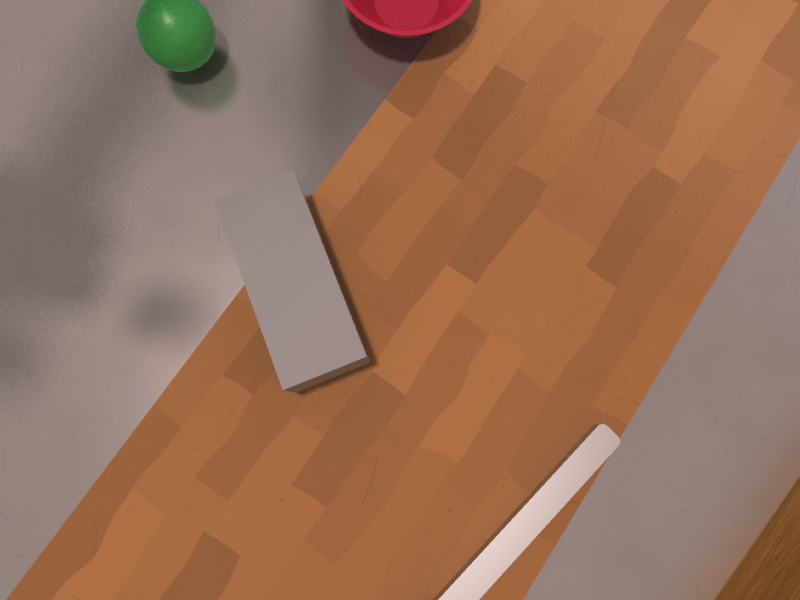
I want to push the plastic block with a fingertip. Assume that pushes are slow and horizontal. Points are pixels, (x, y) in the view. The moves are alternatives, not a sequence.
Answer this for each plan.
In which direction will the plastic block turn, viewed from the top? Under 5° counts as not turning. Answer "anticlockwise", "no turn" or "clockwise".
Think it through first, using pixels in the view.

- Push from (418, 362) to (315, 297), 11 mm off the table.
Center of mass: (294, 283)
Looking along the push, its line passes 1 mm right of the center of mass.
The fingertip meets that side 55° from head-on, so it slides along it, and the force ends up left of the center of mass.
That turns it clockwise.
Answer: clockwise

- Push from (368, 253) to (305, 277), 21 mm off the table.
Center of mass: (294, 283)
Looking along the push, its line passes 1 mm right of the center of mass.
That leaves almost no lever to turn it.
Answer: no turn

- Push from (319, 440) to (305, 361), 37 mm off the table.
Center of mass: (294, 283)
Looking along the push, its line passes 1 mm right of the center of mass.
That leaves almost no lever to turn it.
Answer: no turn
